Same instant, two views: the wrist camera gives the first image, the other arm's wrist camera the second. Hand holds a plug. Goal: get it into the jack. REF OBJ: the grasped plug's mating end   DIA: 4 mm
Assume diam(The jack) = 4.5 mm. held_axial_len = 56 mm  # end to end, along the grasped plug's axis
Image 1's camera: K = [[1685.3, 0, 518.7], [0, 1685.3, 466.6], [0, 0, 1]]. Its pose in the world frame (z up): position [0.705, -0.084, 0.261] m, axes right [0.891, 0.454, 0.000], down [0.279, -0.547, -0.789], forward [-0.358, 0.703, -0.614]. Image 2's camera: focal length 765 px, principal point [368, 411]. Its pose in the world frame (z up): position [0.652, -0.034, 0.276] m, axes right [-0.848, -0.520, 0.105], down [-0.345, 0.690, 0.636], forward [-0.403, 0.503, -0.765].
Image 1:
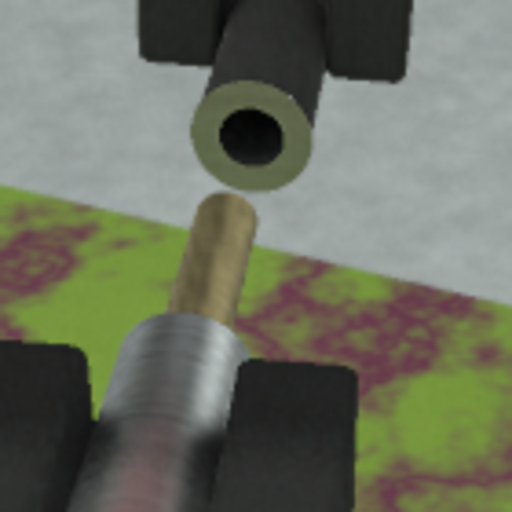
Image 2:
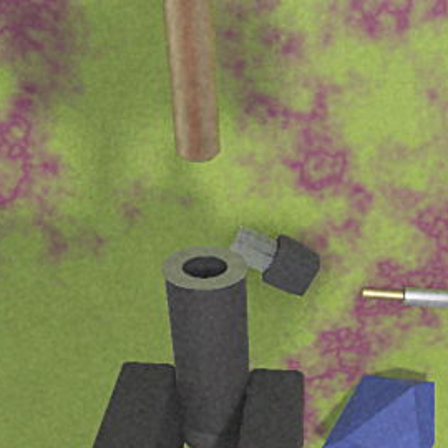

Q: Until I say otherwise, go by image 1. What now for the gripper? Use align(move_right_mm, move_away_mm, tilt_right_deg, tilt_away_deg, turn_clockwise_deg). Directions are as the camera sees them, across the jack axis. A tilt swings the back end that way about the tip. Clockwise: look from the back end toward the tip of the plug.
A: align(0.2, 0.0, 0, 0, 0)
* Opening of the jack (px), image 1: [251, 137]
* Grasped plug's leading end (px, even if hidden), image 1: [227, 215]
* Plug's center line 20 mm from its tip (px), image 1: [180, 389]
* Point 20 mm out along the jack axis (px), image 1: [212, 284]
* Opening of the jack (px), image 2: [205, 267]
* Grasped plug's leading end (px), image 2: [198, 156]
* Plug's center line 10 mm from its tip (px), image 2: [190, 37]
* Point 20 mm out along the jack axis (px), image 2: [189, 56]
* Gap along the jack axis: 11.4 mm
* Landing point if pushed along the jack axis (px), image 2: [206, 267]
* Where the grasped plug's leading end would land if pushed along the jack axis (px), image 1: [249, 136]
